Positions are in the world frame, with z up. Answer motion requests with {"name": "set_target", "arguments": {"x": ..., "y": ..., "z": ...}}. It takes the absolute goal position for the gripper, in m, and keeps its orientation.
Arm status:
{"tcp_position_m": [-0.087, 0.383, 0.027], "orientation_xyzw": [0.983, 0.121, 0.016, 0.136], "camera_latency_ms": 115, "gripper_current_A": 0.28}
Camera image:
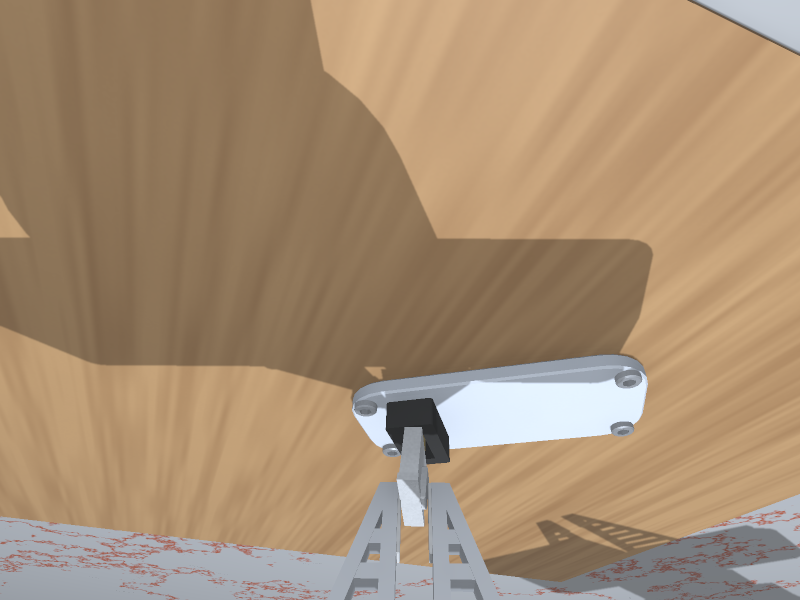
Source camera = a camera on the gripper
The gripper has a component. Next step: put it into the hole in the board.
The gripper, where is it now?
[-0.087, 0.383, 0.027]

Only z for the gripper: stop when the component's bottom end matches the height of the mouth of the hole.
{"name": "set_target", "arguments": {"x": -0.087, "y": 0.383, "z": 0.023}}
